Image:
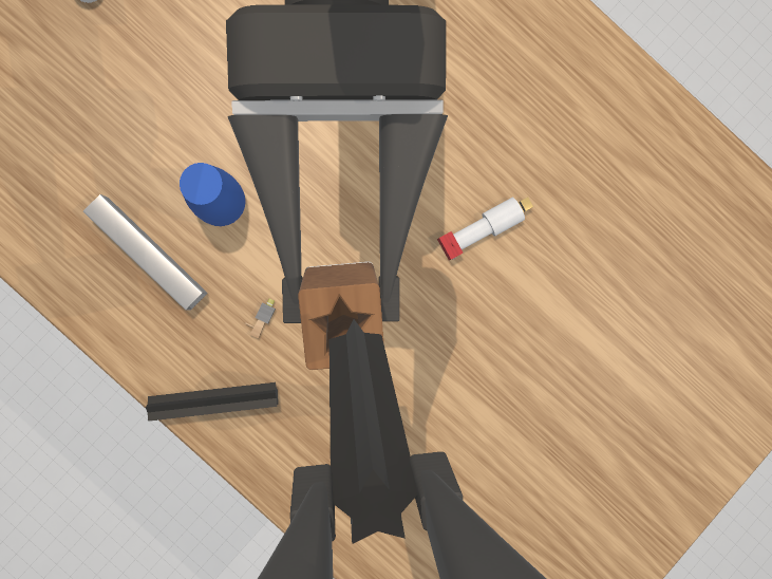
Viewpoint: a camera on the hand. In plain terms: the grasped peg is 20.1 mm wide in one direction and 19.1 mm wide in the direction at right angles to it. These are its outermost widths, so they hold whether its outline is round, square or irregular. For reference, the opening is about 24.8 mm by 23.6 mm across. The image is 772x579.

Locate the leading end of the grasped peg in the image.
x=356, y=344
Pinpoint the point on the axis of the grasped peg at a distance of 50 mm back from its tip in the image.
x=363, y=403
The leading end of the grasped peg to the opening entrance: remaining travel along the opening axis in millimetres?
19.2 mm
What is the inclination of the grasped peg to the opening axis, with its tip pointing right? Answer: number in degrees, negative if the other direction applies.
-1
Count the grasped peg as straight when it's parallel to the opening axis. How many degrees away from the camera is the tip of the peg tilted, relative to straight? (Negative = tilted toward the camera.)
-4°
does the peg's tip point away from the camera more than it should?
no
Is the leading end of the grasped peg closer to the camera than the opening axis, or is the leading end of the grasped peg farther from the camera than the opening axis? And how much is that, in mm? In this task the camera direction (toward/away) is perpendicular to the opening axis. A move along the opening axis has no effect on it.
Farther, 1.5 mm
